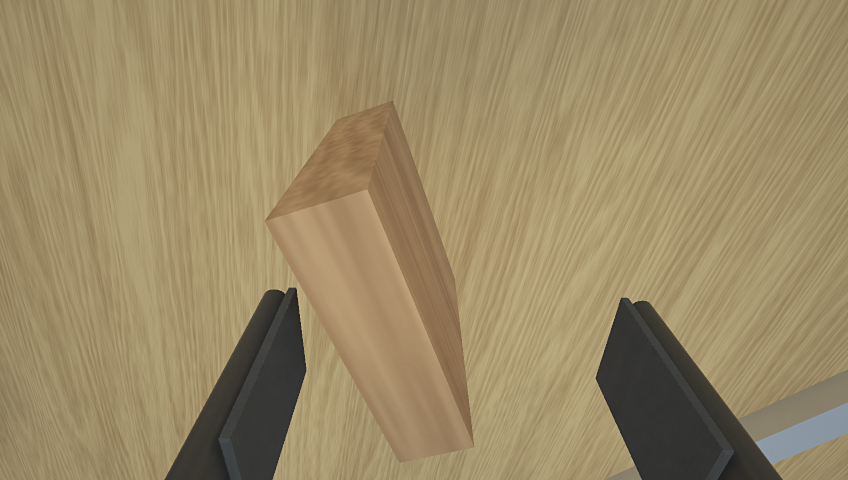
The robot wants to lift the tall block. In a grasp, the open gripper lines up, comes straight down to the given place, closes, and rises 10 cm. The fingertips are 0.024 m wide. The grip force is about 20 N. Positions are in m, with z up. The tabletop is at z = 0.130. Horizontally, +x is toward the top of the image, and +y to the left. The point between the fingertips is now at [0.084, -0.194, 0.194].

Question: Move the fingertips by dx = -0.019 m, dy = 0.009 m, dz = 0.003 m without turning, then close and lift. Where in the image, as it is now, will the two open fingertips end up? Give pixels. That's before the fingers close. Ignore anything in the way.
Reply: [272, 399] and [558, 406]

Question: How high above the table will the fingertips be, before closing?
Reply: 0.067 m

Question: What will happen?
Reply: It's held firmly, and lifts cleanly.
